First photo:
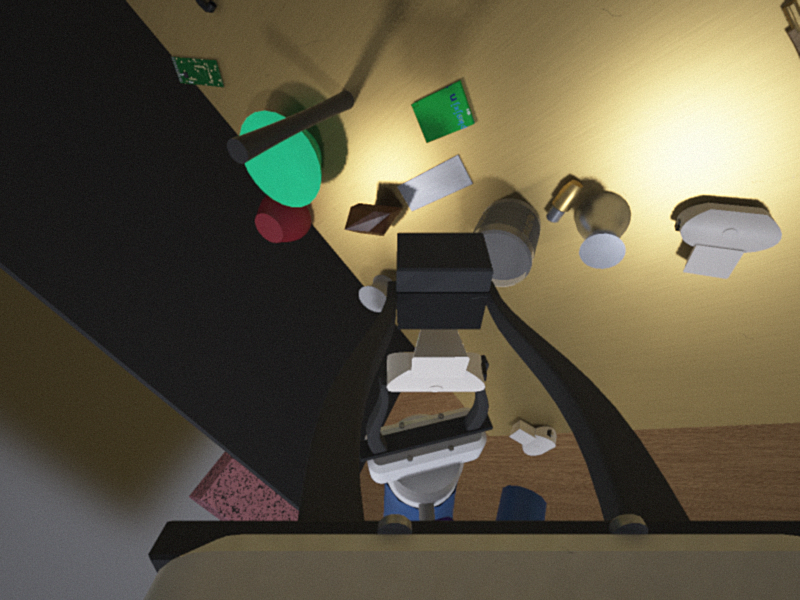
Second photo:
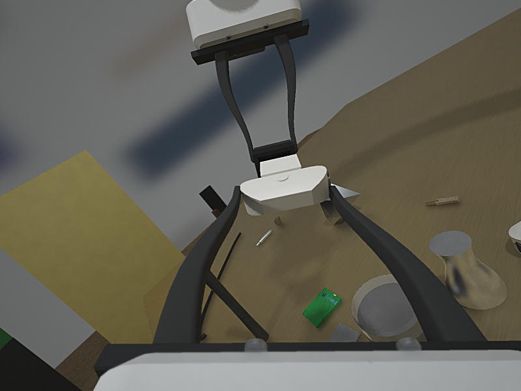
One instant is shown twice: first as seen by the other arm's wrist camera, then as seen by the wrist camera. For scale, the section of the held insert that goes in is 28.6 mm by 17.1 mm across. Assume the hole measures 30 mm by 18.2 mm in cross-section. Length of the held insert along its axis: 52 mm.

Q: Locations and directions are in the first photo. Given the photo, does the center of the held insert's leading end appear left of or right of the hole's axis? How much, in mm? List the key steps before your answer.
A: Tip at (440, 342), hole at (437, 309)
Gap along the axis ≈ 22.6 mm
Pushed straight in, it lands at (443, 312)
Its miss has a component of 6.7 px right
Scale that way ≈ 2.15 px/mm
Offset = 6.7 / 2.15 = 3.1 mm
Answer: 3.1 mm right
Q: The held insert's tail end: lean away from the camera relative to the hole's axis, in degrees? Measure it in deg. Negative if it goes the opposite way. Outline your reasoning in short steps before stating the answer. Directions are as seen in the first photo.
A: Tip at (440, 342)
50 mm back along its center line: (433, 381)
If it were straight, that would be at (434, 394)
The difference has a component of 11.6 px farther from the camera
At about 1.44 px/mm, that's 11.6 / 1.44 = 8.1 mm
Its tail end leans asin(8.1 / 50) = 9° that way, so its tip points closer to the camera
Answer: 9
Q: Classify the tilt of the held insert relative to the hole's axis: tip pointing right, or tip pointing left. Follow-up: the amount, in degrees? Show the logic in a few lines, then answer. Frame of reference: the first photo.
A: Tip at (440, 342)
50 mm back along its center line: (433, 381)
If it were straight, that would be at (434, 394)
The difference has a component of 2.3 px left
At about 1.64 px/mm, that's 2.3 / 1.64 = 1.4 mm
Its tail end leans asin(1.4 / 50) = 2° that way, so its tip points right
Answer: 2° right
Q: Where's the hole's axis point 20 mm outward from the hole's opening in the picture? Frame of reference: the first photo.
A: (434, 336)
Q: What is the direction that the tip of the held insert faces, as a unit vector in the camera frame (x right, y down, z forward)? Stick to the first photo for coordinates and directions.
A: [0.00, -0.59, -0.81]
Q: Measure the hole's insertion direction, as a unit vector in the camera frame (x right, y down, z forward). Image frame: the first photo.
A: [0.00, -0.71, -0.70]
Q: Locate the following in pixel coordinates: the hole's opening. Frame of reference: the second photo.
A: (276, 163)
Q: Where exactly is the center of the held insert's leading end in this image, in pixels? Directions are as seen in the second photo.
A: (280, 167)
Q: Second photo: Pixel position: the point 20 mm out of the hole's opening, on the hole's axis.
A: (277, 170)
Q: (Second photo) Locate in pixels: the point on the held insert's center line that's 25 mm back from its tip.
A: (283, 182)
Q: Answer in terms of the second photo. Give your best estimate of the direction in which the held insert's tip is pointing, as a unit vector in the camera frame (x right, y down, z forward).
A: [-0.02, -0.50, 0.87]
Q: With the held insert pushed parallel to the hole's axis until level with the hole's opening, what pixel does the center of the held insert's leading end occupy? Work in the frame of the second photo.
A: (278, 160)
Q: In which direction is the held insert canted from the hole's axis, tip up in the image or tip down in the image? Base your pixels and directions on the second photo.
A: Up
